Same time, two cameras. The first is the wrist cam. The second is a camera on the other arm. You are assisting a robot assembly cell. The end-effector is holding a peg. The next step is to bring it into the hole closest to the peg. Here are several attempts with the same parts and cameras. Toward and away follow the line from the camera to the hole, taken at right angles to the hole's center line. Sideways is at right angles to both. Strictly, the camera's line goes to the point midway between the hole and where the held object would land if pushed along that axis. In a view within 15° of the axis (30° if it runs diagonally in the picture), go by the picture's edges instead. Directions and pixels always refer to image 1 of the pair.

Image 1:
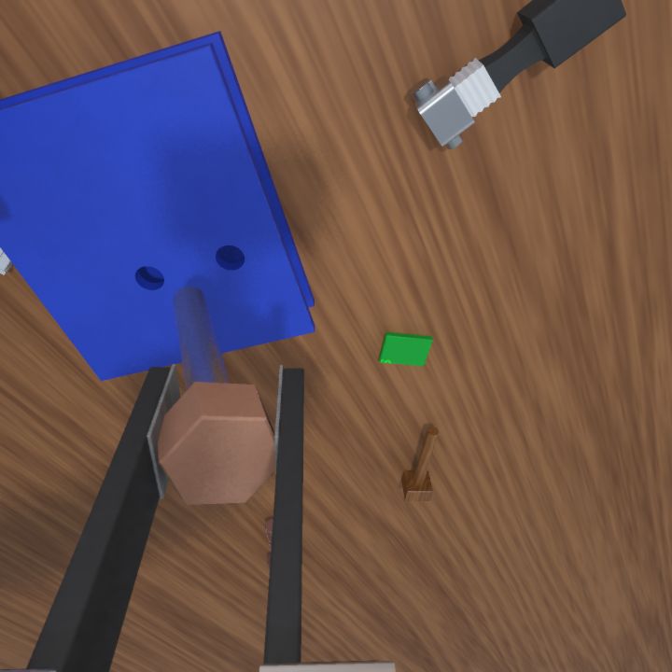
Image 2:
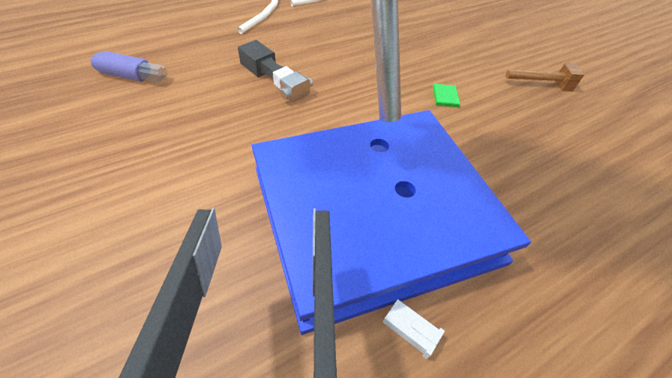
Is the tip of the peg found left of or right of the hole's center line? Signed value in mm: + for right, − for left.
-9.7
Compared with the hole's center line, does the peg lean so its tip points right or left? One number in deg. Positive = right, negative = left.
-12
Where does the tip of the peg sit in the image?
(189, 300)
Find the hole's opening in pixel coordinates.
(230, 258)
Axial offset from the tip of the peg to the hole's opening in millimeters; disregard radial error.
28.5 mm

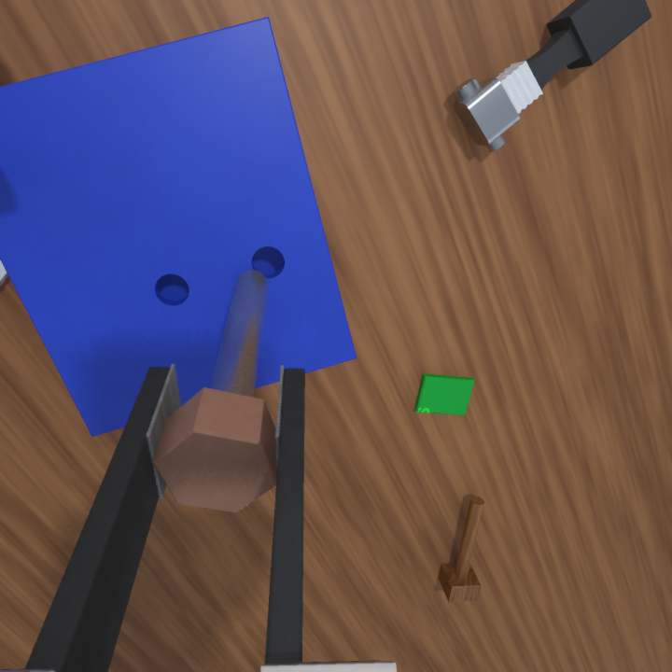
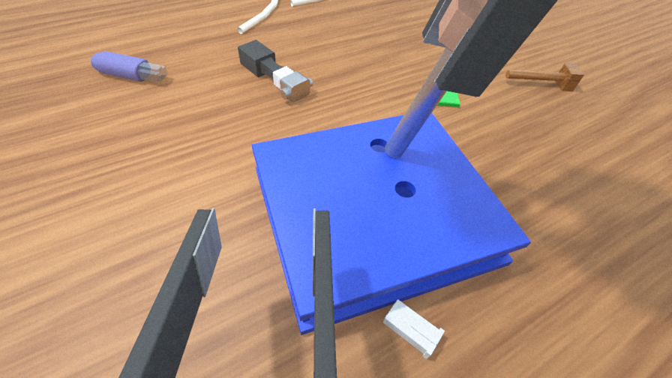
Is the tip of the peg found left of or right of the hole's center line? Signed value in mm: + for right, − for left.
-5.6
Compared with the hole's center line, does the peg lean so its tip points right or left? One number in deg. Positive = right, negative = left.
6
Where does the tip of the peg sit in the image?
(252, 284)
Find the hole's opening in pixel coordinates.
(268, 262)
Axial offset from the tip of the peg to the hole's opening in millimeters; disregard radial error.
1.4 mm

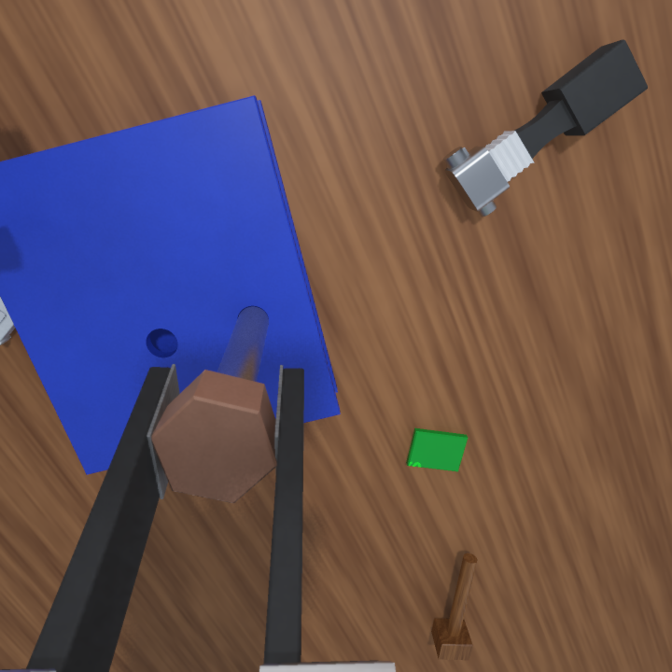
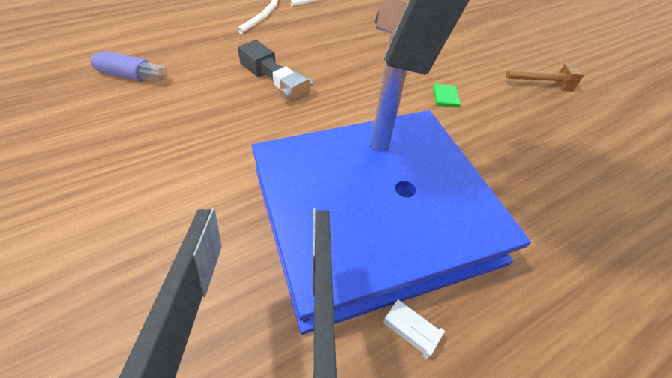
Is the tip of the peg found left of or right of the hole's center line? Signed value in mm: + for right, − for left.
0.1
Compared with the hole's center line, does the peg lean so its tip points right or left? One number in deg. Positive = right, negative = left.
0
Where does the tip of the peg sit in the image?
(253, 321)
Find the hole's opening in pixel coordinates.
(253, 320)
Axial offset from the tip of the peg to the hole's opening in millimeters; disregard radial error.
0.5 mm
